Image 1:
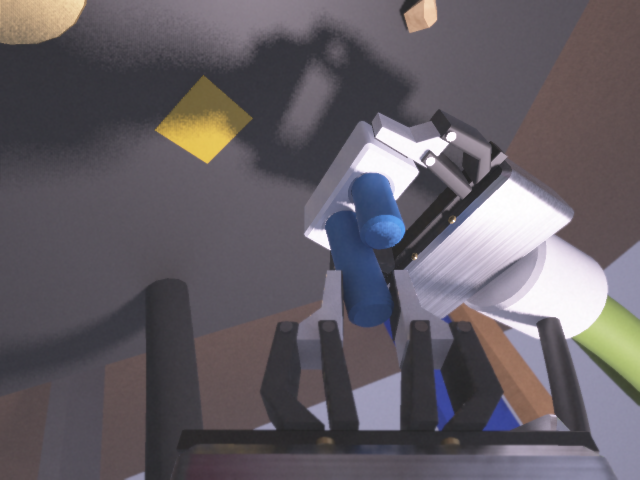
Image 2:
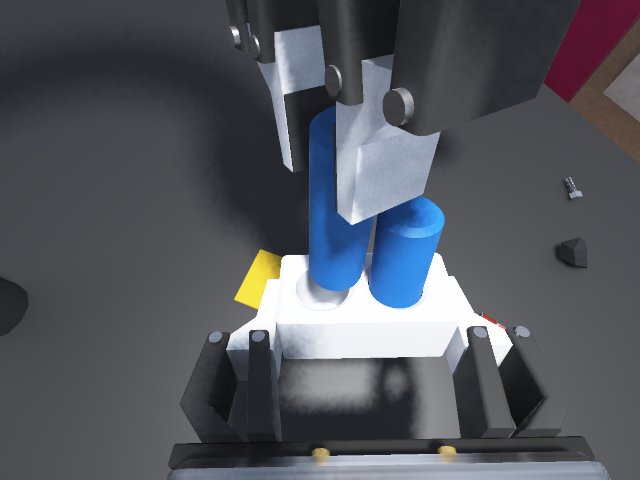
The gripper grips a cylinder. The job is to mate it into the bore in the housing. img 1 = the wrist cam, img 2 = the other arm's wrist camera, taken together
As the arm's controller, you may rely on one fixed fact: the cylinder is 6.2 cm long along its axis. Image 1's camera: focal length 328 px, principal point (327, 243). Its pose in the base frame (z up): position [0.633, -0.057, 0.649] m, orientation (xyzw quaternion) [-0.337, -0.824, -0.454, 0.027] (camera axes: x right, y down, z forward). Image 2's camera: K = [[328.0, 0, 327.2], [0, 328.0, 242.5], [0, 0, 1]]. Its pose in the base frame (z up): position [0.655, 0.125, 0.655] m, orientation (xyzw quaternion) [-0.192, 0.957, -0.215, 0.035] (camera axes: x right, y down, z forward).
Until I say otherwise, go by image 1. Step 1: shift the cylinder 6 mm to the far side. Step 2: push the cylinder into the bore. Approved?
Not yet. Swing the cylinder's rear end 6.9° left, pivoting on its leading end. Then make that move, and push it straight in.
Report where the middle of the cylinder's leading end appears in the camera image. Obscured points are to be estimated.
(342, 223)
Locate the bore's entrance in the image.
(343, 228)
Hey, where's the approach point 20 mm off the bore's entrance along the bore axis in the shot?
(346, 252)
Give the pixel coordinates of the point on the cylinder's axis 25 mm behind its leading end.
(352, 254)
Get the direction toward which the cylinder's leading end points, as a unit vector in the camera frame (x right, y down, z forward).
[-0.17, -0.66, 0.73]
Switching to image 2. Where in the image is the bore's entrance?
(322, 283)
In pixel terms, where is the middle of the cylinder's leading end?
(335, 270)
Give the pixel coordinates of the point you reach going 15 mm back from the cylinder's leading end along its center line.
(338, 246)
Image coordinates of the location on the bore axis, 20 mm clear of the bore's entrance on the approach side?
(321, 246)
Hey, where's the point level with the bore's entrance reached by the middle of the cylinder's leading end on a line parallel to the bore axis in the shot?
(335, 275)
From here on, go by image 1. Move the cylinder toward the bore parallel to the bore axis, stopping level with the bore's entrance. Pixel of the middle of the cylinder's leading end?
(341, 219)
